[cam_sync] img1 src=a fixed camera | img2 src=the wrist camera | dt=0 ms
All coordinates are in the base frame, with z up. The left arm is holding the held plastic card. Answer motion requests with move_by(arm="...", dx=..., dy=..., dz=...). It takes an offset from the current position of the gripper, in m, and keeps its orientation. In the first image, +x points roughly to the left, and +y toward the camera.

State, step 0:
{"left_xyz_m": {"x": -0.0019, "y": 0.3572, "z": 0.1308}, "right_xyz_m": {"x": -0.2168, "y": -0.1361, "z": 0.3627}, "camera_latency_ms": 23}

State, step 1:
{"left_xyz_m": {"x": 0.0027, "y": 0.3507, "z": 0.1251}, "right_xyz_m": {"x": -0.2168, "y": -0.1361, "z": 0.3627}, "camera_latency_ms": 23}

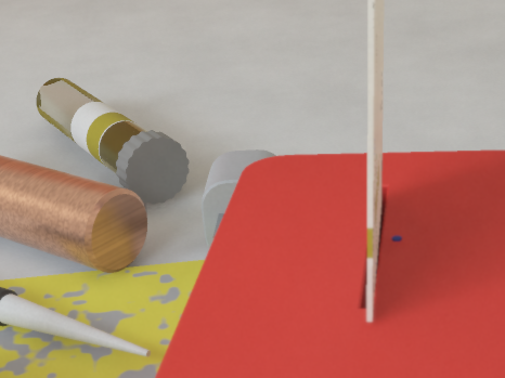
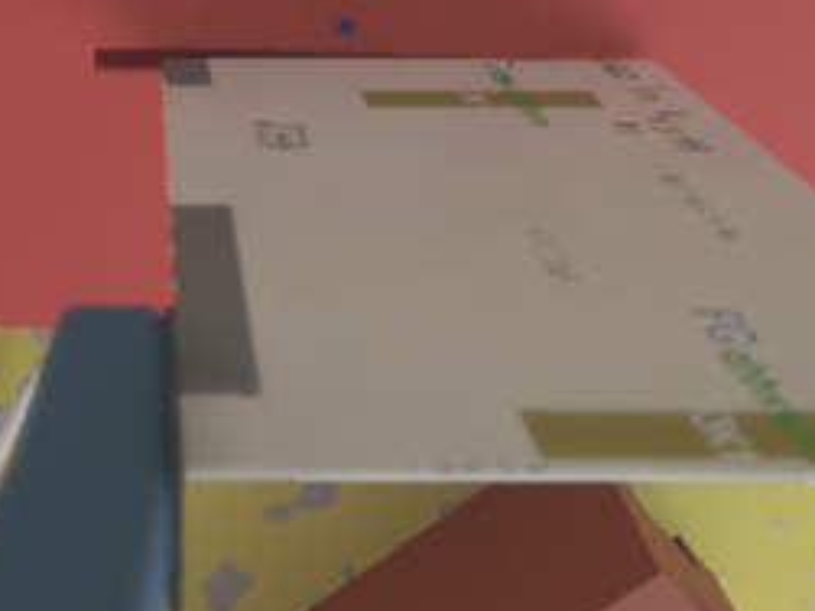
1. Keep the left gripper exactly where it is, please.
move_by(arm="left", dx=0.0000, dy=0.0000, dz=0.0000)
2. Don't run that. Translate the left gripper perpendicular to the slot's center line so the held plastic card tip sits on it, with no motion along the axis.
move_by(arm="left", dx=0.0003, dy=-0.0069, dz=0.0000)
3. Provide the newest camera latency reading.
23 ms
